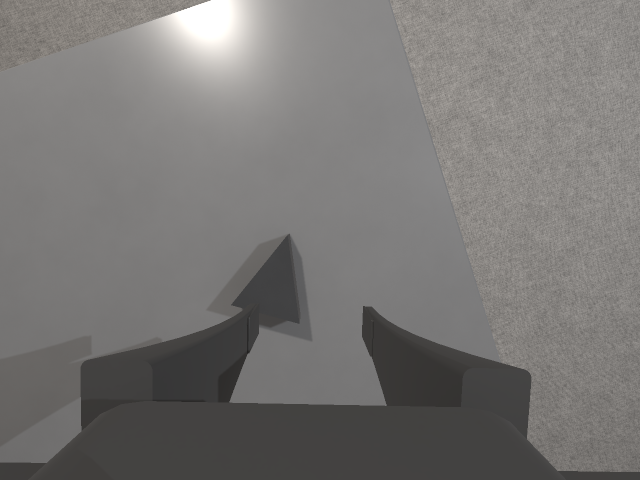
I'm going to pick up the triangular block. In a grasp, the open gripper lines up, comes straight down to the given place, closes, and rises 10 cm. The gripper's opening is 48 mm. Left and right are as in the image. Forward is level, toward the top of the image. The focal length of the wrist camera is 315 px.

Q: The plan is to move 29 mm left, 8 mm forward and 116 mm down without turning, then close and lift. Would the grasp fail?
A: No.

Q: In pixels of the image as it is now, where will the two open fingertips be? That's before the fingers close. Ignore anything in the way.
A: (248, 265) and (306, 266)

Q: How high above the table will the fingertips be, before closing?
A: 7 mm

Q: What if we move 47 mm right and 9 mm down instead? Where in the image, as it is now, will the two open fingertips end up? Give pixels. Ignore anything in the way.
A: (357, 312) and (453, 314)
